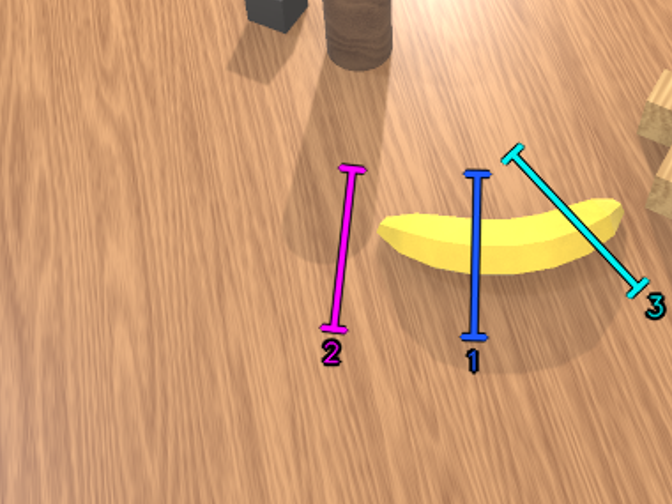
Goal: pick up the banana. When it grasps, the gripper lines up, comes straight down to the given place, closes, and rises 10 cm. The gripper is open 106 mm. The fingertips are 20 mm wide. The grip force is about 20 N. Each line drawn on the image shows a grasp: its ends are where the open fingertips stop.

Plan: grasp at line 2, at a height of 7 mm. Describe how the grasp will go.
The fingers miss it, and close on air.
